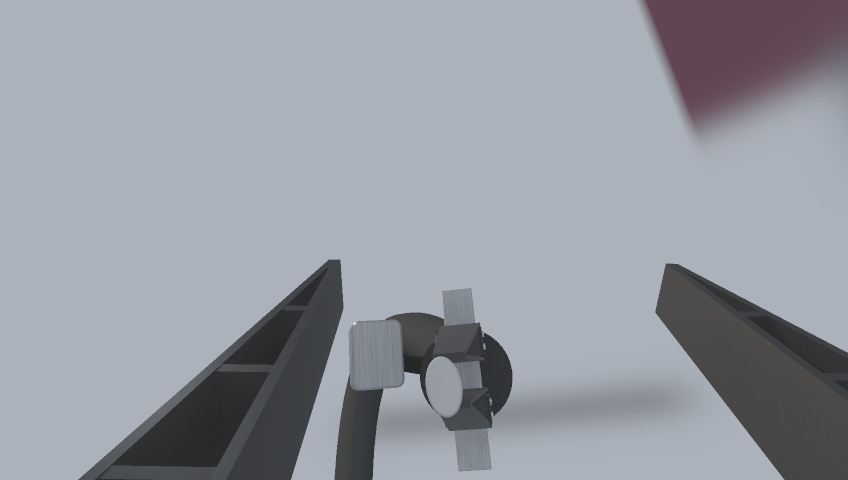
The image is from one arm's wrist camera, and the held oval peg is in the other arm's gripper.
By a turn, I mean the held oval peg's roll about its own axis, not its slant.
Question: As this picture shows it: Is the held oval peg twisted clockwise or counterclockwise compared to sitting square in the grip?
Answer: counterclockwise

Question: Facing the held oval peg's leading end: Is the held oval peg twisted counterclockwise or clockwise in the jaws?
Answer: counterclockwise
